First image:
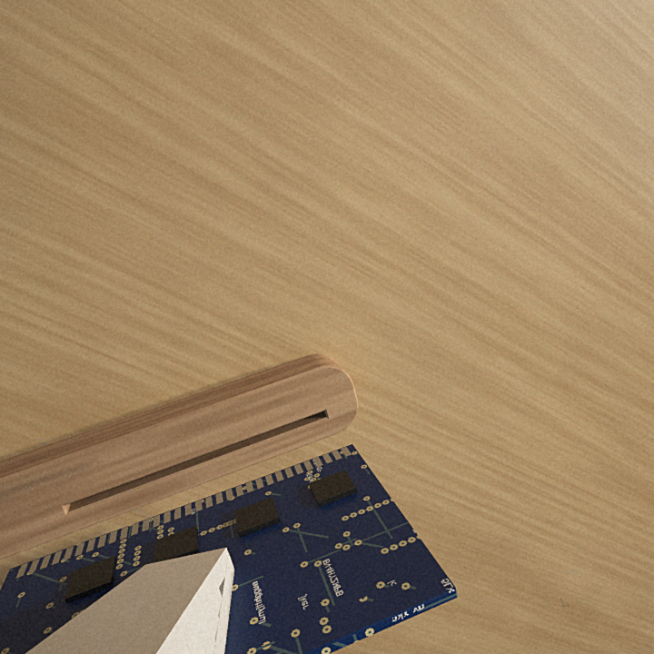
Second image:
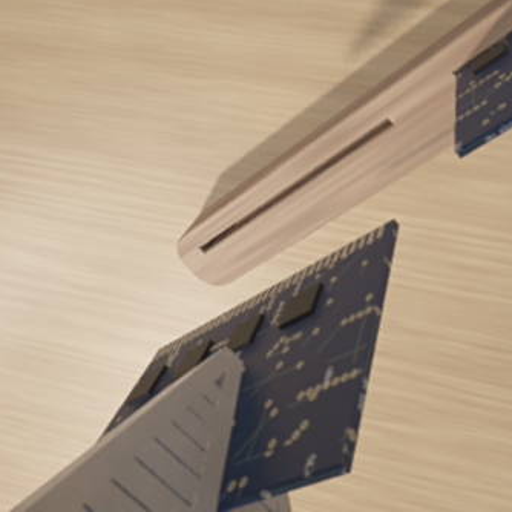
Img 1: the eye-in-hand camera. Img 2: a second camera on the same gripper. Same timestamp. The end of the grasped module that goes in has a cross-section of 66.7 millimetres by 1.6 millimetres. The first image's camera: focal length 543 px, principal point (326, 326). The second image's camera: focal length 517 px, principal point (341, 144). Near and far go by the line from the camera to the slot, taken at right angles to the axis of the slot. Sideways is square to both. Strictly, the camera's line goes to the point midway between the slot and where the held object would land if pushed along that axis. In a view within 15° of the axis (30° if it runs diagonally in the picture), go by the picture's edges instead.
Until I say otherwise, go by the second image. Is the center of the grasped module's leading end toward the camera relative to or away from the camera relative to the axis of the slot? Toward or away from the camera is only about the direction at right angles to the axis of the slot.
Away

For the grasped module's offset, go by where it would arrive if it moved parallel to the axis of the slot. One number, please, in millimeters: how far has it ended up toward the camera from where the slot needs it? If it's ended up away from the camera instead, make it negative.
-1.9 mm

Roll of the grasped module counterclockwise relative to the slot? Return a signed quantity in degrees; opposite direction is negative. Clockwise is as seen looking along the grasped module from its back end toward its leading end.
-1

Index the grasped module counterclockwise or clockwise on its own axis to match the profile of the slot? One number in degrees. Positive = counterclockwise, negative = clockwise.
1

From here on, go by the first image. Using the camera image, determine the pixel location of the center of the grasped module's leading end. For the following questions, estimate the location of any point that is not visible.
(192, 505)

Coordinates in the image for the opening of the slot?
(201, 460)

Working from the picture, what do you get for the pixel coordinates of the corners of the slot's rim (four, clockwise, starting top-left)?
(67, 505), (321, 412), (323, 418), (71, 511)

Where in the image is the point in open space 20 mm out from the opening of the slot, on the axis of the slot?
(205, 501)

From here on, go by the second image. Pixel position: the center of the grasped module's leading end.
(263, 294)

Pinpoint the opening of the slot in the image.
(286, 192)

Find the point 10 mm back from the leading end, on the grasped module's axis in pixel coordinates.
(245, 331)

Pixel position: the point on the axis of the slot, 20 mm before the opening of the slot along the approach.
(259, 239)

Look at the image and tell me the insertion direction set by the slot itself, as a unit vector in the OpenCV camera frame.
[0.20, -0.42, 0.88]

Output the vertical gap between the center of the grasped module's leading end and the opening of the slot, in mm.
31.6 mm

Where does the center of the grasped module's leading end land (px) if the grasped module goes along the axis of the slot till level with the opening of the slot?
(305, 209)

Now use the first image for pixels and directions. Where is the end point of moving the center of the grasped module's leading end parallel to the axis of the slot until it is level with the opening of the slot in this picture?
(190, 438)

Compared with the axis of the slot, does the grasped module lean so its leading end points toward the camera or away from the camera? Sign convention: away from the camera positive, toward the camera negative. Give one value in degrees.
0

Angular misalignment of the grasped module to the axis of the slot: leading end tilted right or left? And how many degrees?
0 degrees
